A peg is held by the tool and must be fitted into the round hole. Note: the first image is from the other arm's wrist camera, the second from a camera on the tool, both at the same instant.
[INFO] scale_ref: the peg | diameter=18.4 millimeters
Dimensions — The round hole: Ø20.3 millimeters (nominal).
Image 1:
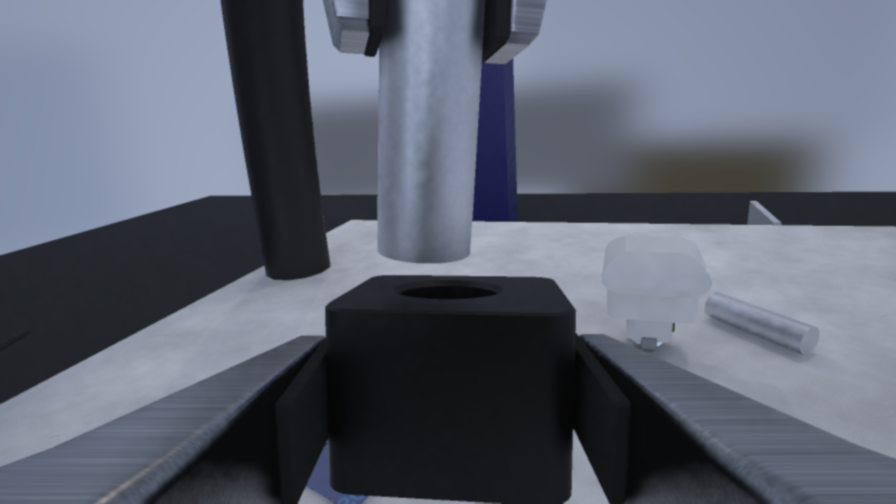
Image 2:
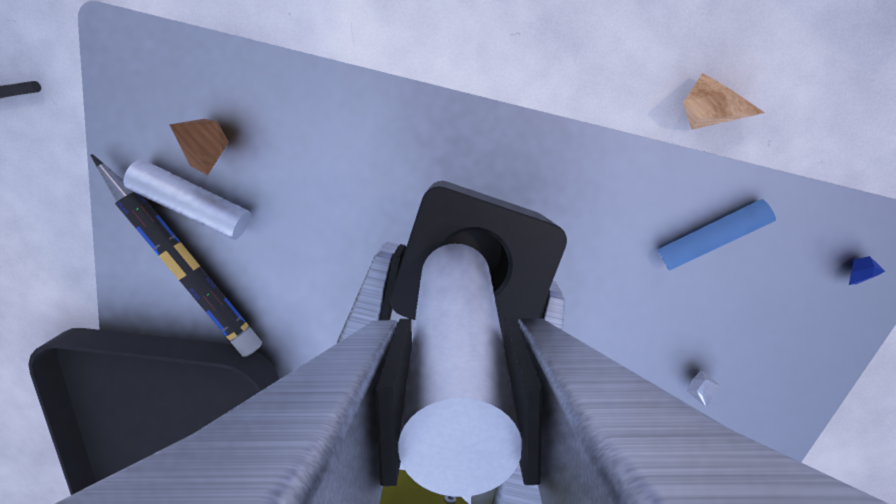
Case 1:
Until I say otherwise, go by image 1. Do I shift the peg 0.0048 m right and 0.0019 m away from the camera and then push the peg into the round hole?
No. Swing the peg's rear end 2° left and 9° away from the camera, pivoting on its tip. Then make that move, and slide it straight in.
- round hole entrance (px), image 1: [448, 288]
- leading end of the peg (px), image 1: [423, 250]
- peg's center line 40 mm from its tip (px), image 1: [431, 33]
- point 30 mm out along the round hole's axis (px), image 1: [447, 139]
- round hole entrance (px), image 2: [473, 265]
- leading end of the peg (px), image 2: [455, 275]
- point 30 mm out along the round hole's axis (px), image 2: [478, 294]
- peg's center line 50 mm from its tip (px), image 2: [458, 388]
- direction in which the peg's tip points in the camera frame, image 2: [0.00, -0.35, 0.94]
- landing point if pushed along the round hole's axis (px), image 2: [455, 268]
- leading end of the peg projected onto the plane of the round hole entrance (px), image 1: [424, 290]
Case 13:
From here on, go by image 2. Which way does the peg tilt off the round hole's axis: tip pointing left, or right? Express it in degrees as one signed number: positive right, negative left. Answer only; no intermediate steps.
-1
